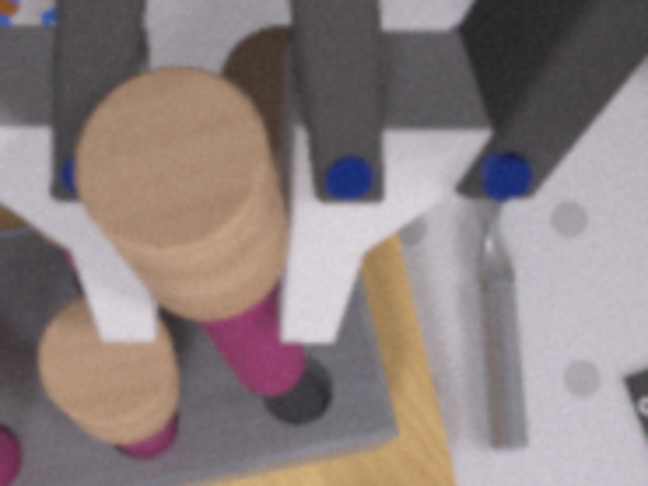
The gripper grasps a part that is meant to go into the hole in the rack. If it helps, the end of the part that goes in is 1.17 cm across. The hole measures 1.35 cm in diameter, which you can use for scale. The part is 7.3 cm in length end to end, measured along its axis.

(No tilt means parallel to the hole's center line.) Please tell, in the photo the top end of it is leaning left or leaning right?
left
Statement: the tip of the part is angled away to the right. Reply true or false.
true
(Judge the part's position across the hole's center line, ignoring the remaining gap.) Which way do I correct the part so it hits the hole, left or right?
right
